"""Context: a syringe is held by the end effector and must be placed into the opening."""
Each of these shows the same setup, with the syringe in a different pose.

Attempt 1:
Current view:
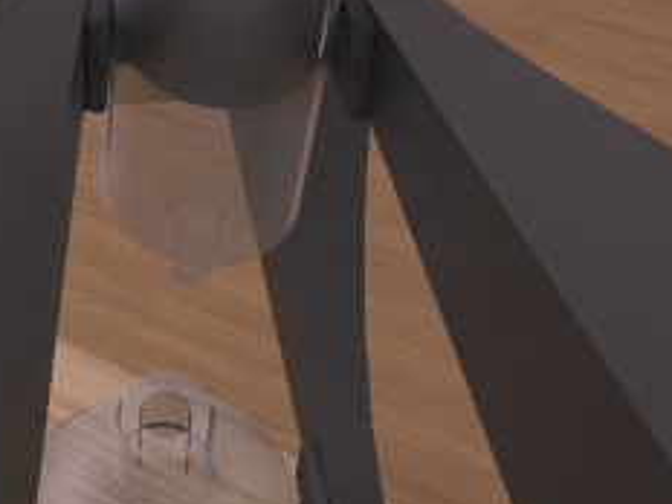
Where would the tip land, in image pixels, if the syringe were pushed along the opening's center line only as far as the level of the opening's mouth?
(179, 414)

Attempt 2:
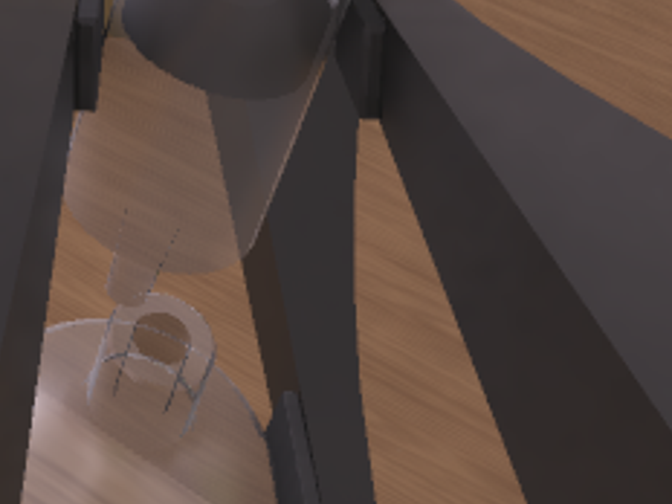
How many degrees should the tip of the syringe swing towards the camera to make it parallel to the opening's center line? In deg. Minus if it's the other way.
-8
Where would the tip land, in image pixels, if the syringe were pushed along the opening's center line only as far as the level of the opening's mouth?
(119, 314)

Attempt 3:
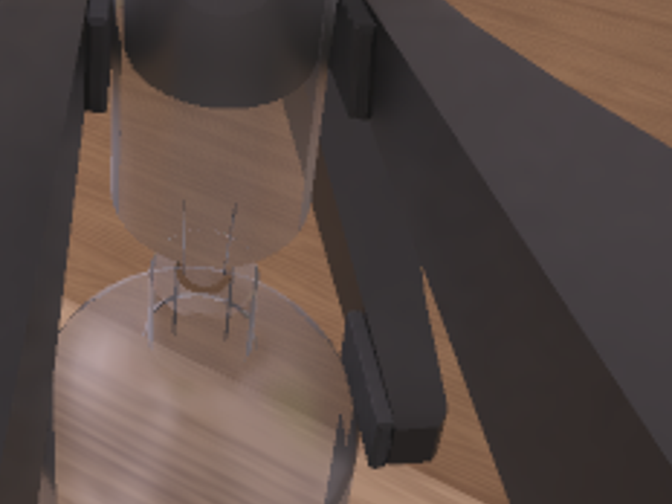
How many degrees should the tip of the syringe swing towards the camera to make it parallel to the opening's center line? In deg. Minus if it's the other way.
0
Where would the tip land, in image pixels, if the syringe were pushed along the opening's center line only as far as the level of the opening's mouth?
(204, 270)

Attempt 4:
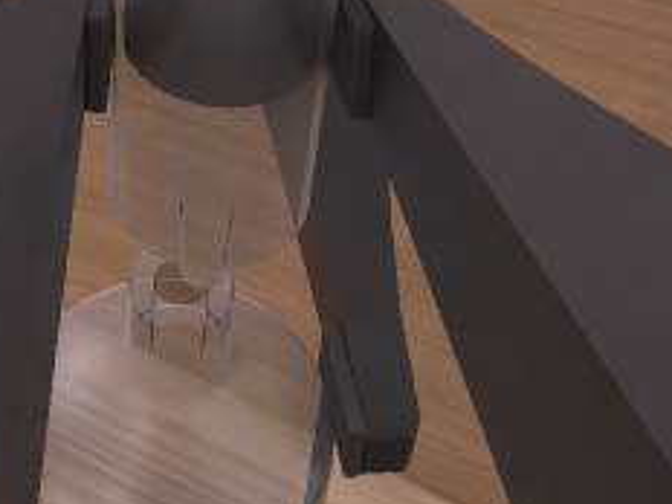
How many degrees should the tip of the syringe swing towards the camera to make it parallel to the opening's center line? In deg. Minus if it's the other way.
0
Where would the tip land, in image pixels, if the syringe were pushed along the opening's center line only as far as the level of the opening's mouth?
(200, 293)

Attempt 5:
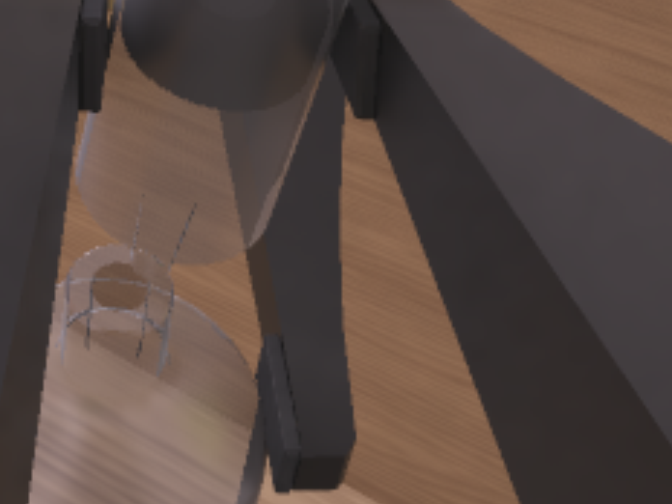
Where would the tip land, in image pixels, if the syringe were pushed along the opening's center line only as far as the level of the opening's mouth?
(149, 272)
